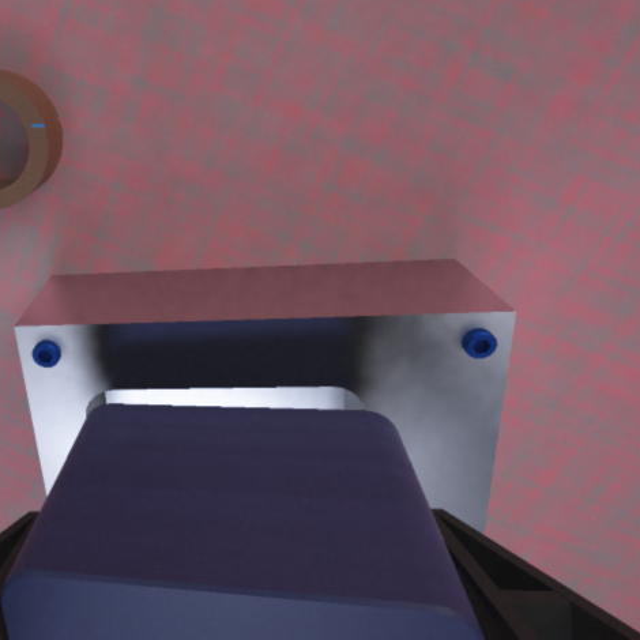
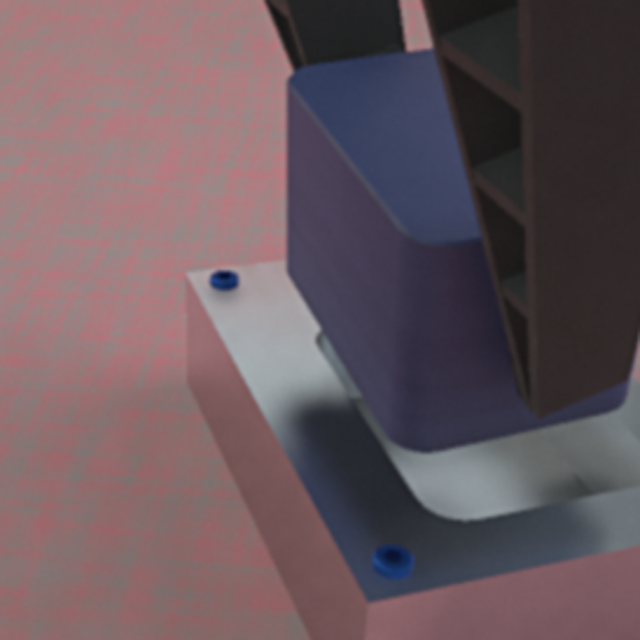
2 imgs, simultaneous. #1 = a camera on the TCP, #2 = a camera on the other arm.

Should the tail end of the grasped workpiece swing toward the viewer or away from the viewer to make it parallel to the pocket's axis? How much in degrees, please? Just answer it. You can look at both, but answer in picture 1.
away, 3°
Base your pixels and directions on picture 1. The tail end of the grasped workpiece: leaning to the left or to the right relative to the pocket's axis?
left
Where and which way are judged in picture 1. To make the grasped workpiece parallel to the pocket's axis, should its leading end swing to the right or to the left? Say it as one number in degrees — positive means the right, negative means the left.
-4
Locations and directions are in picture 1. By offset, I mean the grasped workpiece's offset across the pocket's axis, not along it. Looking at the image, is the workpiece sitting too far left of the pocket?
No
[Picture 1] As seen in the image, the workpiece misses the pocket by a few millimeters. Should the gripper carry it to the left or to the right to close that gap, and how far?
To the left, 2 mm
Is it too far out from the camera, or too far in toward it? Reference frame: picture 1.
Too far in toward the camera, 5 mm.
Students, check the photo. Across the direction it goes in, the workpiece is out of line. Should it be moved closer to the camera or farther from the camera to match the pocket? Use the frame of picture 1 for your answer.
Farther
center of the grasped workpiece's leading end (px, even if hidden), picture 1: (237, 495)
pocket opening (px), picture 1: (224, 468)
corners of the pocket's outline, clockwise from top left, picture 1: (81, 390), (366, 386), (359, 541), (104, 537)
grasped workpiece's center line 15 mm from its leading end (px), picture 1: (234, 574)
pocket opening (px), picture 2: (474, 397)
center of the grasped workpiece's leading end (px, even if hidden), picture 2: (444, 327)
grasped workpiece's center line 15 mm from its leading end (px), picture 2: (453, 241)
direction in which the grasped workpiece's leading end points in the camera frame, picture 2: [0.01, 0.79, 0.61]
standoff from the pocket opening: 12 mm
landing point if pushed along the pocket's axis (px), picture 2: (436, 395)
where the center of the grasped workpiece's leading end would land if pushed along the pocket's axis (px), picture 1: (234, 445)
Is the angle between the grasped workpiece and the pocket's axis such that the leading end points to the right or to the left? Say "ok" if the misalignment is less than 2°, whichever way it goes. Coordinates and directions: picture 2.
ok
